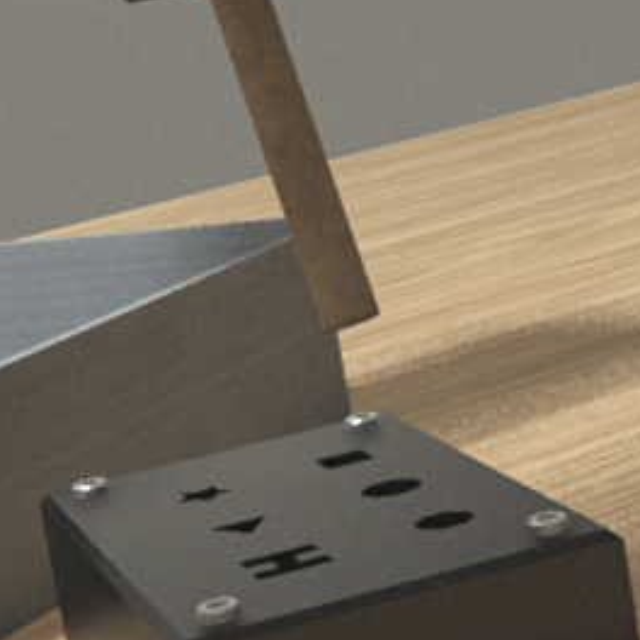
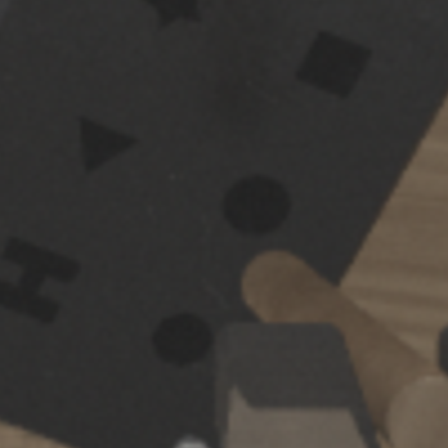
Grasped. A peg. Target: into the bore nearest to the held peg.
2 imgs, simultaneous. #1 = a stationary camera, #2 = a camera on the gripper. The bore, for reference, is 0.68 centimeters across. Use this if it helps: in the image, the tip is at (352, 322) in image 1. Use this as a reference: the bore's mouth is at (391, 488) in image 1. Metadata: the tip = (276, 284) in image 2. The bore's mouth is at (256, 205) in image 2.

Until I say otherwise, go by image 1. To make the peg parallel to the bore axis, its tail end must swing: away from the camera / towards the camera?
towards
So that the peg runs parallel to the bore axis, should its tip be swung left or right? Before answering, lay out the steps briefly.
Tip at (352, 322)
30 mm back along its center line: (264, 68)
If it were straight, that would be at (304, 50)
The difference has a component of 43.7 px left
At about 9.22 px/mm, that's 43.7 / 9.22 = 4.7 mm
Its tail end leans asin(4.7 / 30) = 9° that way, so its tip points right
Answer: left
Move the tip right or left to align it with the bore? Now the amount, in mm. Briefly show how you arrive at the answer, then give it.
Tip at (352, 322), bore at (391, 488)
Gap along the axis ≈ 18.6 mm
Pushed straight in, it lands at (381, 487)
Its miss has a component of 9.8 px left
Scale that way ≈ 9.16 px/mm
Offset = 9.8 / 9.16 = 1.1 mm
Answer: right, 1.1 mm
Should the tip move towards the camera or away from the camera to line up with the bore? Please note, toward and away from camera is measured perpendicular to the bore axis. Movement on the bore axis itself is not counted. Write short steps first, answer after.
Image 1: tip at (352, 322), bore at (391, 488)
Image 2: tip at (276, 284), bore at (256, 205)
Let g be the gap along the axis, d the offset away from image 1's camera, and s the offset to the right in image 1
s ≈ -1.1 mm
In image 1 it looks 18.3 mm out along the axis: 0.97 g + 0.26 d = 18.3
In image 2 it looks 0.3 mm across the axis (right is positive): 0.8 d + 0.61 s = 0.3
Solving: g = 18.5 mm, d = 1.2 mm
Answer: towards
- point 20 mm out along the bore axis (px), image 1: (360, 310)
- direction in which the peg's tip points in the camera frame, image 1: [0.33, 0.93, -0.17]
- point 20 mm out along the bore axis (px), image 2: (277, 307)
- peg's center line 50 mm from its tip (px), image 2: (410, 402)
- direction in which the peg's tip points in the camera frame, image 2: [-0.04, -0.05, 1.00]
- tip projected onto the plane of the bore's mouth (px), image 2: (256, 191)
